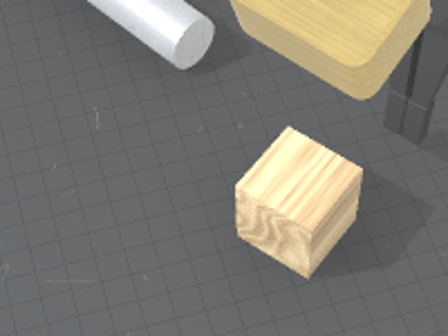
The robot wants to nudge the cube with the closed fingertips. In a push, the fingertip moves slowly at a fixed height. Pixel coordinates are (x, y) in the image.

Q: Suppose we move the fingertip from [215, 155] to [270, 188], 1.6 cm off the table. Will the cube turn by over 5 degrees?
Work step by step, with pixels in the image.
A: In the image, it goes mostly right.
The center of mass is at [298, 203].
The push's line passes through the center of mass.
Pushing right, through the center of mass, slides it with almost no turn.
Answer: No.
